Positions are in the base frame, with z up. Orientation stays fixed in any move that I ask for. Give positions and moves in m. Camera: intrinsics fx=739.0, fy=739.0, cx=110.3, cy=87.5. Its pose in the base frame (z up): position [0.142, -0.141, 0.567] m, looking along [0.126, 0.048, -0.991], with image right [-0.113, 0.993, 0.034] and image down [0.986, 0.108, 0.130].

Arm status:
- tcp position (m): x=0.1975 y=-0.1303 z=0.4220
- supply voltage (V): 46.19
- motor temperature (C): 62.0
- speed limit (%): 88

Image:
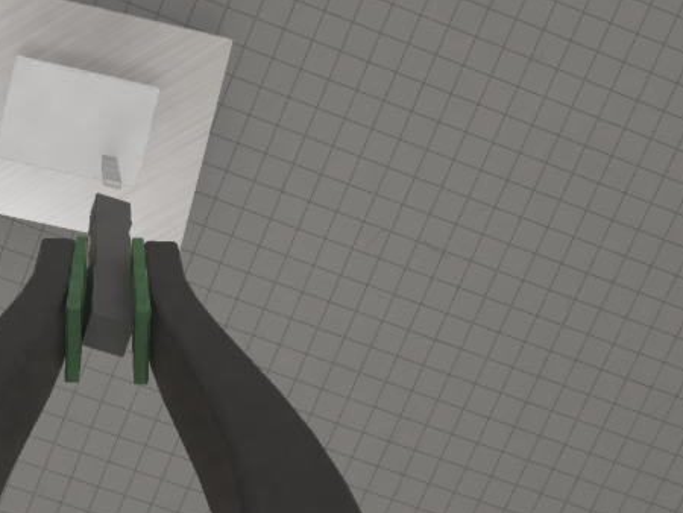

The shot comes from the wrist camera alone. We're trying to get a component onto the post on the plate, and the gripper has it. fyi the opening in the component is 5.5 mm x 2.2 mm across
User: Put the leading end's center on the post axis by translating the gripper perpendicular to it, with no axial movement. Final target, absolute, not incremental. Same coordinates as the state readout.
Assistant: x=0.1977 y=-0.1287 z=0.4220

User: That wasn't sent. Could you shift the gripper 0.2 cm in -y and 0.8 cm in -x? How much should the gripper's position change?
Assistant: x=-0.0080 y=-0.0020 z=0.0000
